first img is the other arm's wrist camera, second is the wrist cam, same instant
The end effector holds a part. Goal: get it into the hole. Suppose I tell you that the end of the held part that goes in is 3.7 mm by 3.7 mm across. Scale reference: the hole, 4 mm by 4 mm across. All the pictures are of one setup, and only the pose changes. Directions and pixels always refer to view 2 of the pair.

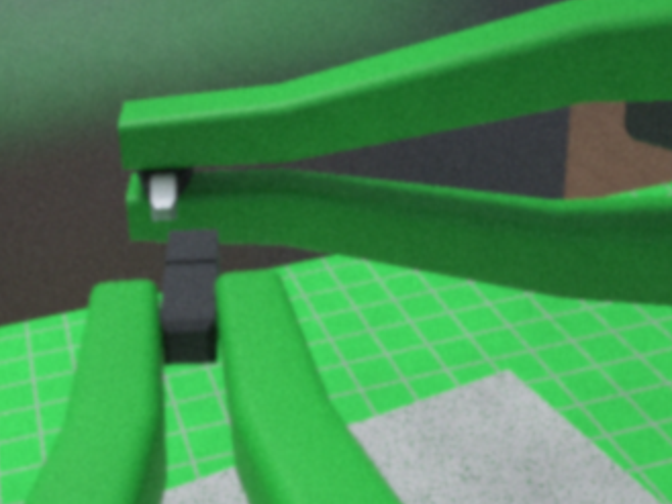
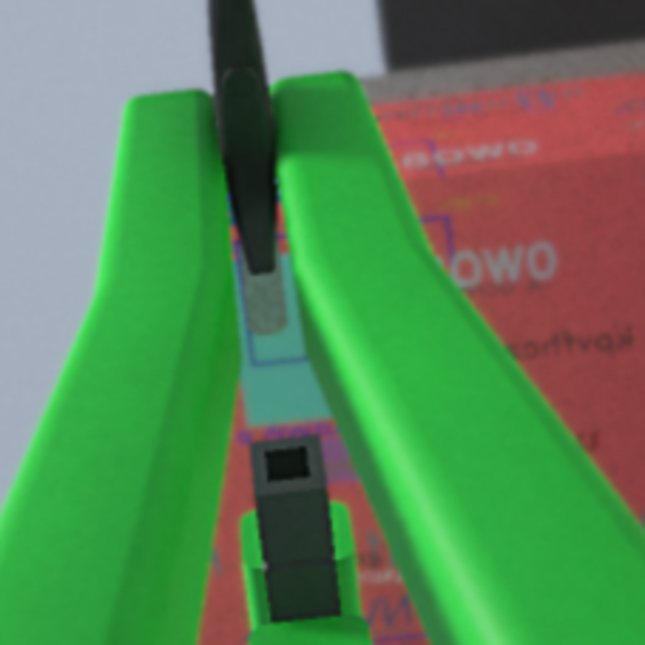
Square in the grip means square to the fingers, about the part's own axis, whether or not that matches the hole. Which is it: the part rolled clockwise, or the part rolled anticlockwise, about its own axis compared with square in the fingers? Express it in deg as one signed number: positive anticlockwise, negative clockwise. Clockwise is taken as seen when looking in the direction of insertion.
0
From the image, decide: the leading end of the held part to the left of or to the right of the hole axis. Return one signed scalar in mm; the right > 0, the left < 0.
-0.2
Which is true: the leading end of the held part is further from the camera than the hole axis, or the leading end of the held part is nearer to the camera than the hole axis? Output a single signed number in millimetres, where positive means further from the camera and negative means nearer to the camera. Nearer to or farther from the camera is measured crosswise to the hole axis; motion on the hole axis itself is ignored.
5.2
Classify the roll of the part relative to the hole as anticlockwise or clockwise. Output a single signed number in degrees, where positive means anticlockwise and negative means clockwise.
0
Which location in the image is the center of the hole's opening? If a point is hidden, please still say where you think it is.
(287, 463)
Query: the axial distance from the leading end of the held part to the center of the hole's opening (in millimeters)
11.7

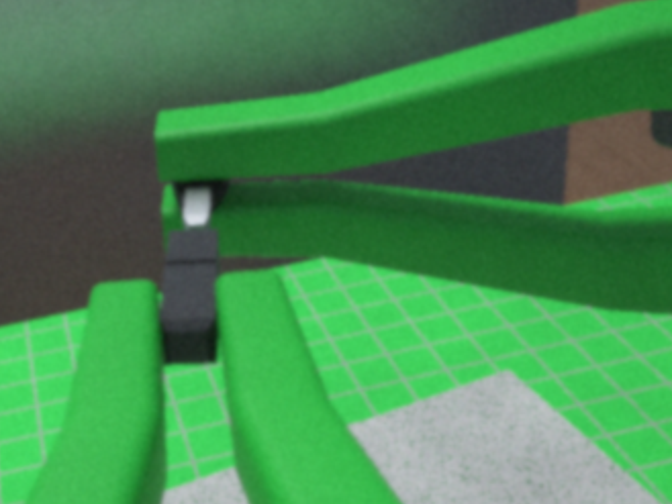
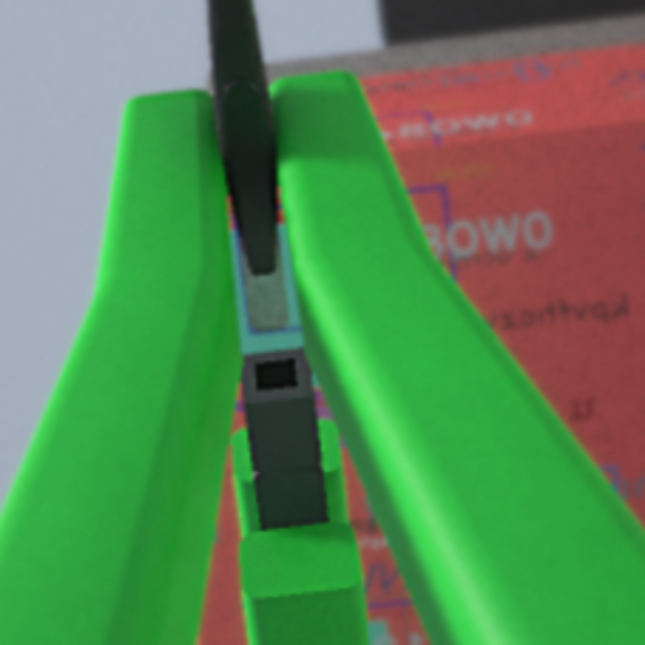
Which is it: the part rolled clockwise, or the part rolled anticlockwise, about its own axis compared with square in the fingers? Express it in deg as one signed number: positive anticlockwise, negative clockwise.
0
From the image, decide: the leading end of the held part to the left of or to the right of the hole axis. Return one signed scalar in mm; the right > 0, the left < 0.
0.0
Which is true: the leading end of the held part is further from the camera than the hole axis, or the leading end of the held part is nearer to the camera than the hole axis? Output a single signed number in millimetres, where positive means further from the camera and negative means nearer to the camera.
0.0
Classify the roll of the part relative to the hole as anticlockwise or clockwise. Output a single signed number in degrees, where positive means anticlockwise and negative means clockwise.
0
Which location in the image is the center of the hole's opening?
(276, 374)
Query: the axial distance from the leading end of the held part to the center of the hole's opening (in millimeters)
6.2

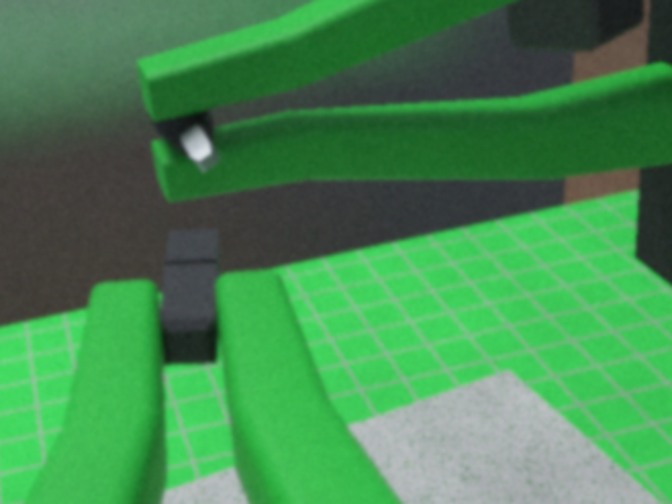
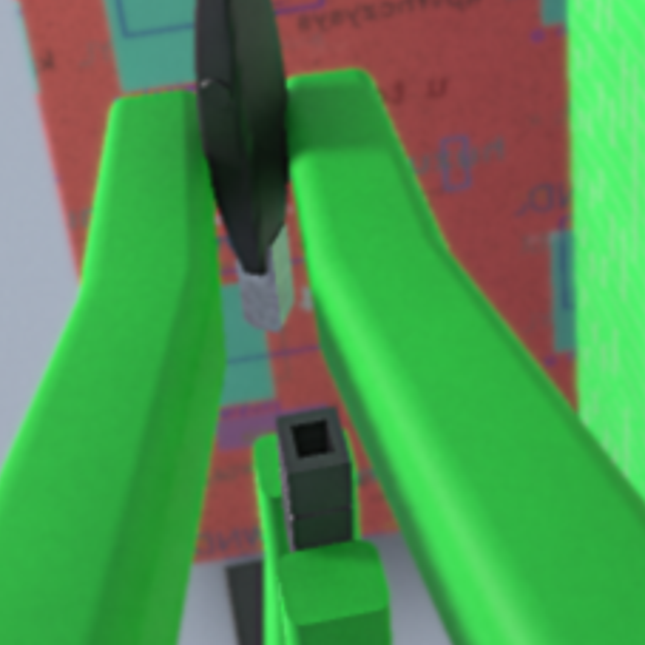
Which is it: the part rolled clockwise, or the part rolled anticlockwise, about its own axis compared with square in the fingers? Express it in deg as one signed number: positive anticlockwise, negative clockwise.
-25
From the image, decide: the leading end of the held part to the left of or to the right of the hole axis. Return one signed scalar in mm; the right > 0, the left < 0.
-3.1
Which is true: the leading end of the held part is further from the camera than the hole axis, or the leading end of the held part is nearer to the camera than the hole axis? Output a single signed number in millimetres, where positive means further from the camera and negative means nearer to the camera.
-1.9
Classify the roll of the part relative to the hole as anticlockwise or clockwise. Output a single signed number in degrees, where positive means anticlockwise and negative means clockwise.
-30
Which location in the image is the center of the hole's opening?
(312, 438)
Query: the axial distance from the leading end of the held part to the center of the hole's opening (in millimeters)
23.5

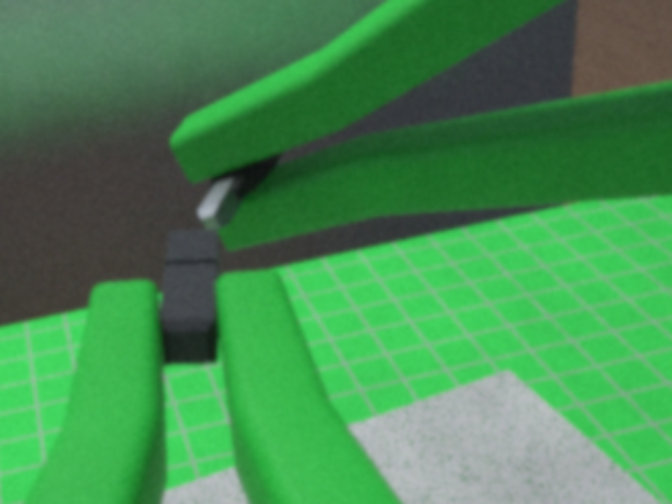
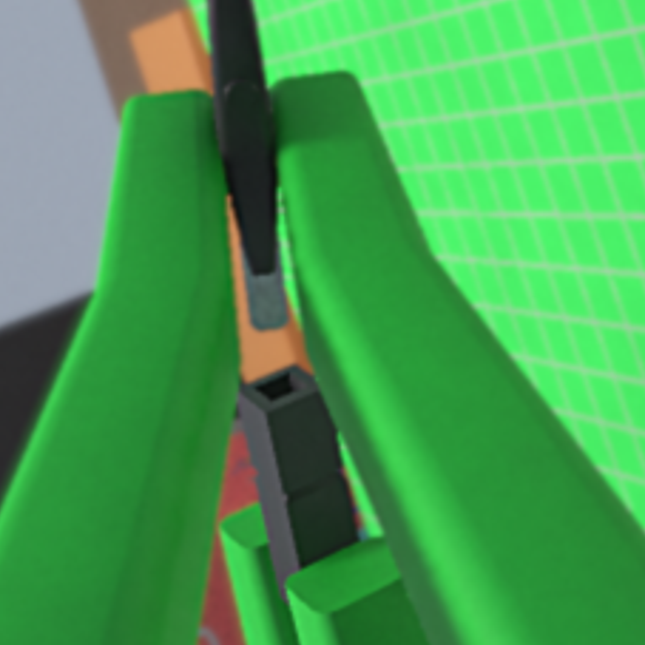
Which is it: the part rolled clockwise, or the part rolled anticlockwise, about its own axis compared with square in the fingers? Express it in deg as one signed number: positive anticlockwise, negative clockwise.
0
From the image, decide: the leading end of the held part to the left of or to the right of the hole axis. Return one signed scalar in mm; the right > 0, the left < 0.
0.3
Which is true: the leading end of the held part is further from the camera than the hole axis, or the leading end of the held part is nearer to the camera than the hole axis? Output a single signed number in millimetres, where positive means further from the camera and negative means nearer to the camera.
-2.1
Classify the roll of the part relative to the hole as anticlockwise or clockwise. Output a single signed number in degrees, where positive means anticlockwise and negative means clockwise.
-25
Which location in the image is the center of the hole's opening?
(280, 386)
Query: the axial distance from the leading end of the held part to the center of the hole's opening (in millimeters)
7.5
